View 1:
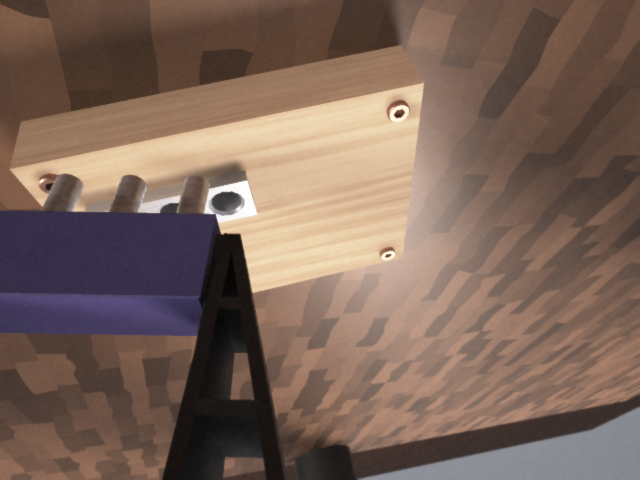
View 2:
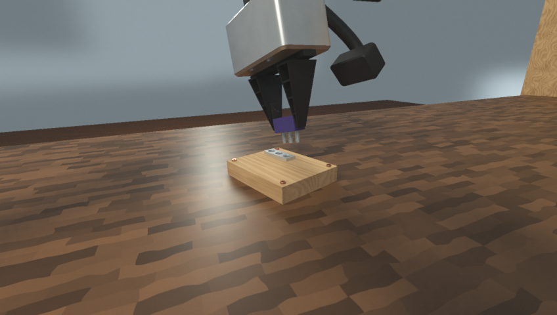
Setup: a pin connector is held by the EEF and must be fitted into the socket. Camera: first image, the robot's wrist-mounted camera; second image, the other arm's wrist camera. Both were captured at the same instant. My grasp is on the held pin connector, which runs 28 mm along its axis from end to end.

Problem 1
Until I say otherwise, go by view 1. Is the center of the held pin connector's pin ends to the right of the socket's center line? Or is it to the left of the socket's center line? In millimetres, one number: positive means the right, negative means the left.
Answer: -8.1
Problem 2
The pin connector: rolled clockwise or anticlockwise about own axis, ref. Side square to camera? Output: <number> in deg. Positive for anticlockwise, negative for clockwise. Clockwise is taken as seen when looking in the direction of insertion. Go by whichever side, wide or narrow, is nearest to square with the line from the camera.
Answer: 29
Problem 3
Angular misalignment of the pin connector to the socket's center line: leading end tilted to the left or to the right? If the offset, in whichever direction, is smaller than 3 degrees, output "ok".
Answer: Right
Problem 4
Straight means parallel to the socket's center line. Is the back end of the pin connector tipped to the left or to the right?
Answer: left
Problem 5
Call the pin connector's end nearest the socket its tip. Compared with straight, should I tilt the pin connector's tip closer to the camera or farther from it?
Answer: Farther from the camera.
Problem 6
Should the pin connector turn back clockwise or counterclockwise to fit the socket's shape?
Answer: counterclockwise
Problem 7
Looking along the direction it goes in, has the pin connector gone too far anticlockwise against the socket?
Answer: No
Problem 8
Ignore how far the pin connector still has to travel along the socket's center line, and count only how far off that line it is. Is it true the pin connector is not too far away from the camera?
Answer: Yes
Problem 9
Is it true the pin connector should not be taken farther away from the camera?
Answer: No
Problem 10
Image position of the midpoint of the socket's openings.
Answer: (175, 215)
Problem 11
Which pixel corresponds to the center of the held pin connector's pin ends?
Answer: (133, 183)
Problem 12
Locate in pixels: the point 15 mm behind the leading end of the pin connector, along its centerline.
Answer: (111, 247)
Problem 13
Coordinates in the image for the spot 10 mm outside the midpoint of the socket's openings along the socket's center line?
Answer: (177, 249)
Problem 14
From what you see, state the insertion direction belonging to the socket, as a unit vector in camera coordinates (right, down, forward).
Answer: [-0.22, -0.78, 0.58]
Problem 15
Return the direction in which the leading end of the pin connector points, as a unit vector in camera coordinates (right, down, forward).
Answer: [0.01, -0.80, 0.60]
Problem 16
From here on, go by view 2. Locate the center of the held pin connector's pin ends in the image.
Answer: (291, 142)
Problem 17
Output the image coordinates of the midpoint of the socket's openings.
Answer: (279, 153)
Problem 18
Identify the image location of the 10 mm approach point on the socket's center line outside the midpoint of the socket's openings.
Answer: (278, 143)
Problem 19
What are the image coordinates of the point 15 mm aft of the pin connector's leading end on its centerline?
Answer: (289, 128)
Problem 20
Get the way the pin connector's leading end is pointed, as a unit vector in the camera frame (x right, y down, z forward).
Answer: [0.17, 0.98, 0.13]
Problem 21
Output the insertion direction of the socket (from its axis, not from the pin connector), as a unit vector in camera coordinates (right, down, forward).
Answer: [0.03, 0.95, 0.32]
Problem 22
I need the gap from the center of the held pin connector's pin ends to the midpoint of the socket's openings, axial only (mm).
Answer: 7.1
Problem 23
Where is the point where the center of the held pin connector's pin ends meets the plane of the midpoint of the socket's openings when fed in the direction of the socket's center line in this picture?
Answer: (291, 149)
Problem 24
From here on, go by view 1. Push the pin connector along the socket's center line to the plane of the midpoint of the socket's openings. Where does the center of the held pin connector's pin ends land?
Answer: (134, 157)
